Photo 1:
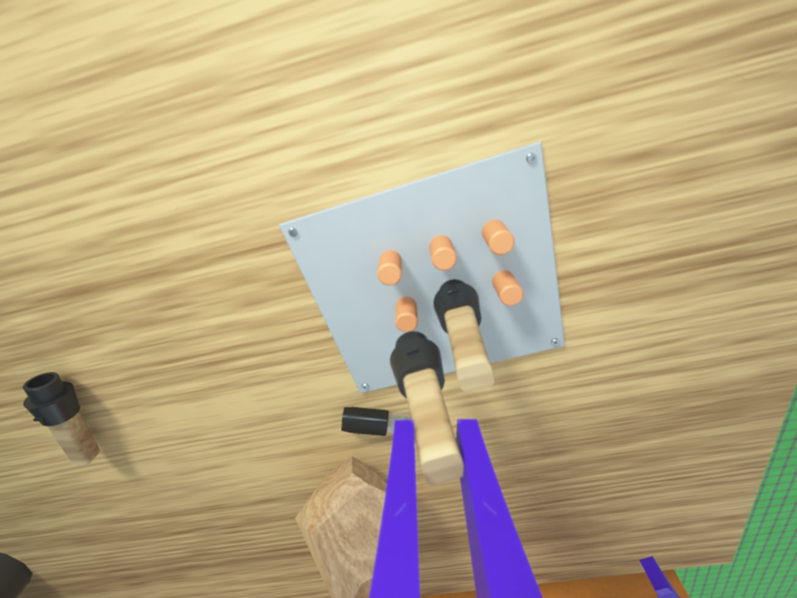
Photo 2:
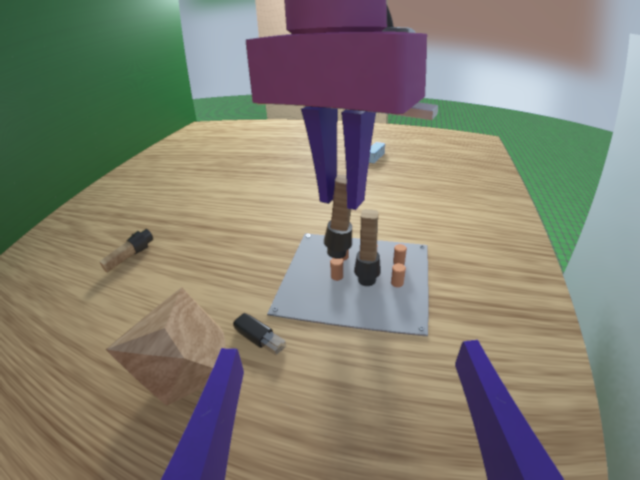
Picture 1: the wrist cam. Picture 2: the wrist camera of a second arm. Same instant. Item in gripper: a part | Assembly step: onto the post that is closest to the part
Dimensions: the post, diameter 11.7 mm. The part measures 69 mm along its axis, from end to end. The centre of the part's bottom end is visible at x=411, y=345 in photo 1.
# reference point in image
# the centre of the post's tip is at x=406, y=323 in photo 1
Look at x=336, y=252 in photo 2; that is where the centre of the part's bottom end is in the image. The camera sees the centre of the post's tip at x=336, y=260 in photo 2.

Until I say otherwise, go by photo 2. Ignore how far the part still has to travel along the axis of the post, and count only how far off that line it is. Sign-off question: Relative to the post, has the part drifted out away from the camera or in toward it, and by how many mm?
In toward the camera, 5 mm
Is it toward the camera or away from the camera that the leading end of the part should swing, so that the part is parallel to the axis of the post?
Toward
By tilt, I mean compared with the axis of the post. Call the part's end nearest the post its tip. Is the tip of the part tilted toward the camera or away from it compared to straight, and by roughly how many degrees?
Away from the camera, 3°
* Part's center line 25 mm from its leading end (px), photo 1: x=420, y=379
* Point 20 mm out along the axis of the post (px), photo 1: x=406, y=346
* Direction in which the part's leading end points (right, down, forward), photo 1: [-0.12, -0.47, 0.88]
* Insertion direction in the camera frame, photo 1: [0.01, -0.48, 0.88]
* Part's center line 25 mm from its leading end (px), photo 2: x=339, y=228
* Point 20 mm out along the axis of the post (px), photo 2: x=336, y=242
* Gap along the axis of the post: 13 mm
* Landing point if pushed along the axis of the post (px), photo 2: x=336, y=264
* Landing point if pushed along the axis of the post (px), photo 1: x=411, y=330
